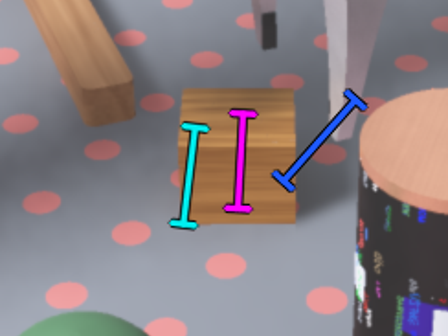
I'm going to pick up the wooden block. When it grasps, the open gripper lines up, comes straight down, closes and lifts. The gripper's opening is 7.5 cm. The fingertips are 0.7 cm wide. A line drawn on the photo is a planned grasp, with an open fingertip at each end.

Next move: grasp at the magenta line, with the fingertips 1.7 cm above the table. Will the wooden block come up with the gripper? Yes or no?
Yes
